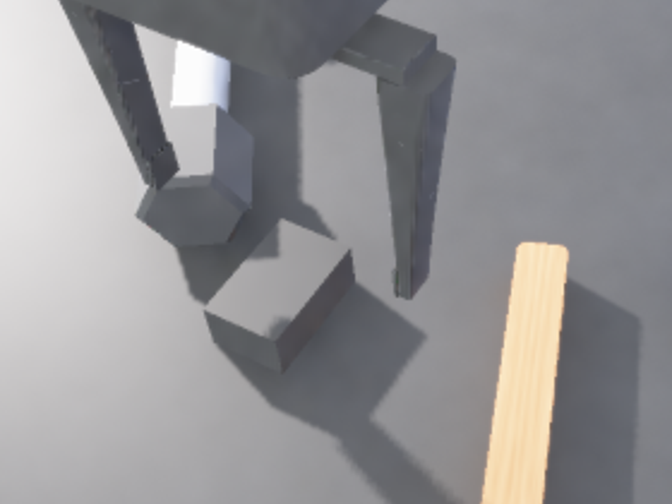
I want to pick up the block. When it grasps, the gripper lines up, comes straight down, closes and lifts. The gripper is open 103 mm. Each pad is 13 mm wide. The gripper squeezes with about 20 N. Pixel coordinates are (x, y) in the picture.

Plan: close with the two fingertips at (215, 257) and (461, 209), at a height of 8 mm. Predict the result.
A finger catches its edge, and pushes it aside.
